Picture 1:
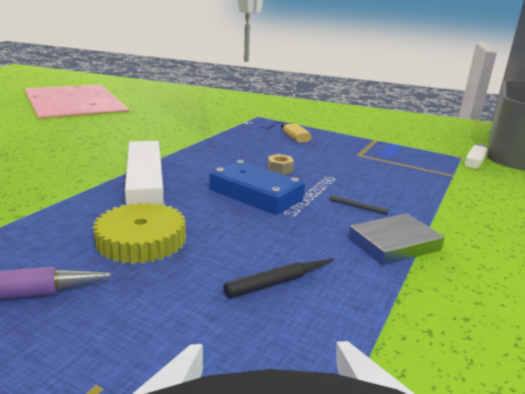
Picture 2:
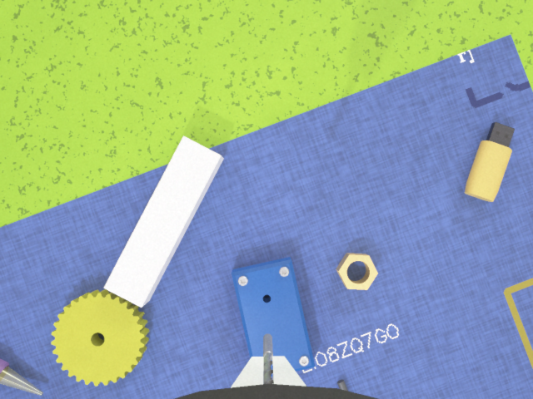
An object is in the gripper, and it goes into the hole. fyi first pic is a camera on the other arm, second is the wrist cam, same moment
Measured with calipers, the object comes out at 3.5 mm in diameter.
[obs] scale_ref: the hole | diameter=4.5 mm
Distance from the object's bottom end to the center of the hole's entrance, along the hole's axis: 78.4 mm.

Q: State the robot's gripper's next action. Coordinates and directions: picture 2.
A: Shift the object 1 mm to the right. Then slide it straight in.
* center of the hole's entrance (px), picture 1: [242, 171]
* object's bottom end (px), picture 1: [246, 61]
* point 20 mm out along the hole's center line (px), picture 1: [243, 145]
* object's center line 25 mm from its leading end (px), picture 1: [247, 21]
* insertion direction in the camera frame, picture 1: [-0.06, 0.91, 0.42]
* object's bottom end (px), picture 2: [267, 337]
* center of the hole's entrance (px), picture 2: [266, 298]
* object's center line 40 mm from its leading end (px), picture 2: [268, 372]
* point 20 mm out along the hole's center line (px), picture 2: [267, 306]
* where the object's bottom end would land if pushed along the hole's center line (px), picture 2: [265, 298]
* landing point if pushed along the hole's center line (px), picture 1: [242, 171]
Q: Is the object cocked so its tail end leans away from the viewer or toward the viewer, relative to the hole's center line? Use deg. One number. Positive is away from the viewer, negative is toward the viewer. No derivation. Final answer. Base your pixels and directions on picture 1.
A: 0
